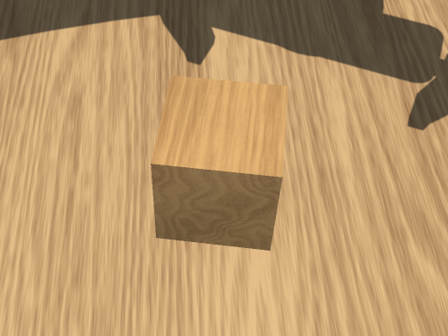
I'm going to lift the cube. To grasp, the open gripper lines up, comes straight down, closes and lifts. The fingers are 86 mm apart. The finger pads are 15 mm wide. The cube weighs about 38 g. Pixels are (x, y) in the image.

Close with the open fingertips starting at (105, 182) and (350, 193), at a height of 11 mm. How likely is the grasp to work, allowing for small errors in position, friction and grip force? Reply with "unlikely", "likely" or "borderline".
likely
